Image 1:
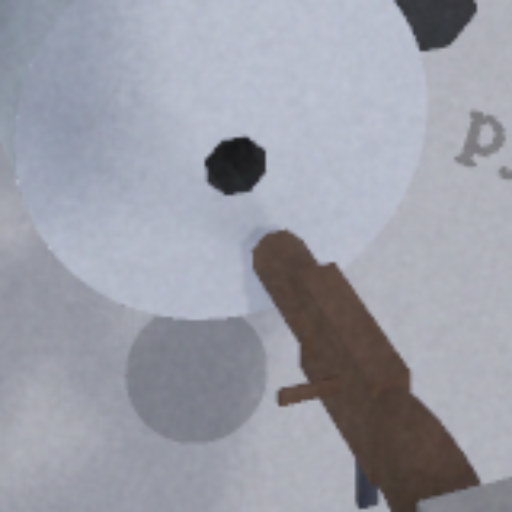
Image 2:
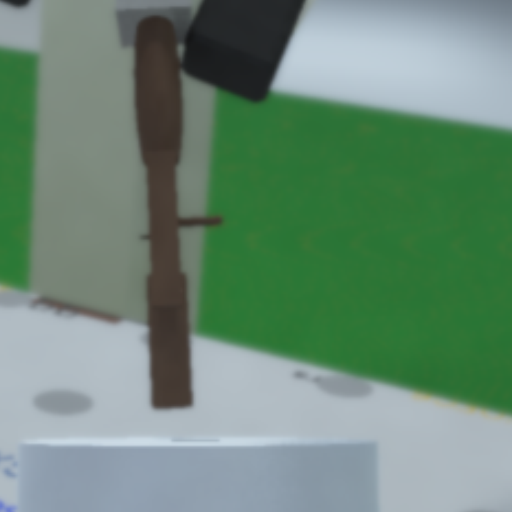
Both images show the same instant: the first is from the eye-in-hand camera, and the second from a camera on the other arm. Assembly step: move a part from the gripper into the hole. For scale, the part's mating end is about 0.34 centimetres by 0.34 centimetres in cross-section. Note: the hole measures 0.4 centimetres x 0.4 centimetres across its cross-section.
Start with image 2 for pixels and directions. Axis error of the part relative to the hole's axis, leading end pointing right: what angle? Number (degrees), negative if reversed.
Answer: 3
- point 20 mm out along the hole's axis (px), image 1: (324, 302)
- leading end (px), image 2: (172, 407)
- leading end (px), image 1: (276, 253)
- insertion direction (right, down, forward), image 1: [-0.38, -0.32, 0.87]

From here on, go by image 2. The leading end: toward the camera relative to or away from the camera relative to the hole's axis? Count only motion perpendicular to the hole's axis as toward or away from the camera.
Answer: away

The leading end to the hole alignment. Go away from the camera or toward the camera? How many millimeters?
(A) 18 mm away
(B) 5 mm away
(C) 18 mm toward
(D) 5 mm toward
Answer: D
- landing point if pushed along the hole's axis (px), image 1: (266, 237)
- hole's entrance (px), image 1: (235, 166)
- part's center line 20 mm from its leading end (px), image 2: (161, 170)
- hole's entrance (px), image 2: (193, 440)

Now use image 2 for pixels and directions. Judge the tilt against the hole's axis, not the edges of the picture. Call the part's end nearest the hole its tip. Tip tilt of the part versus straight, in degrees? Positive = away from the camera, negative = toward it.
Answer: -4°
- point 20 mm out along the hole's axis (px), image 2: (192, 184)
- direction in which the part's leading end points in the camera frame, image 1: [-0.42, -0.39, 0.82]
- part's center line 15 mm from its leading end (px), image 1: (356, 375)
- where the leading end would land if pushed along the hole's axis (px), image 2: (172, 438)

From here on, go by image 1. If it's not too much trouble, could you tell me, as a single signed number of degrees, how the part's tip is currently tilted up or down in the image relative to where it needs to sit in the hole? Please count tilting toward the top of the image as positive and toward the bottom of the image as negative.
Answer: +4°

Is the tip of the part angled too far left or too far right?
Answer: Too far left

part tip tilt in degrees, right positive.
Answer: -3
